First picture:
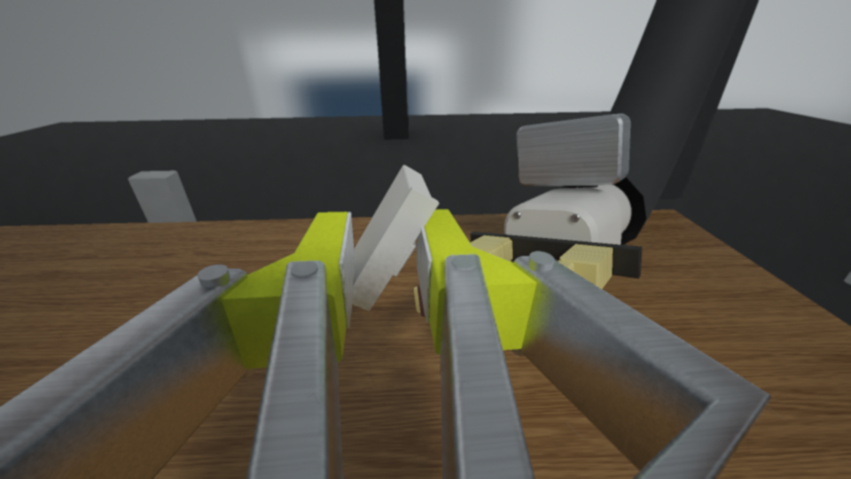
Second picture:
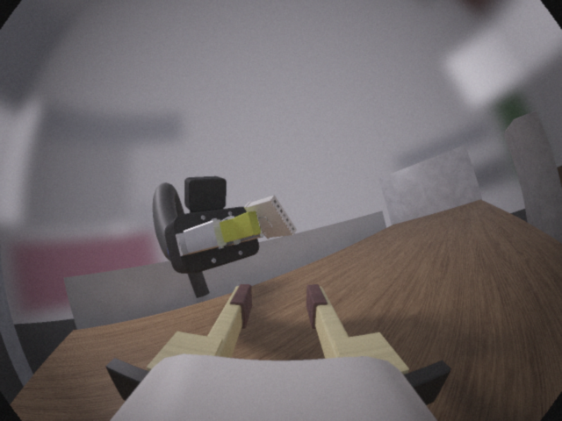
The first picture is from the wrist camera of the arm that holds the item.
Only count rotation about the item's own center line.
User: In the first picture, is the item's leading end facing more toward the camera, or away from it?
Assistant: away

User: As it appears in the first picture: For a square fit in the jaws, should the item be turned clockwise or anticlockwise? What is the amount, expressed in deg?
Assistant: 31.0° anticlockwise
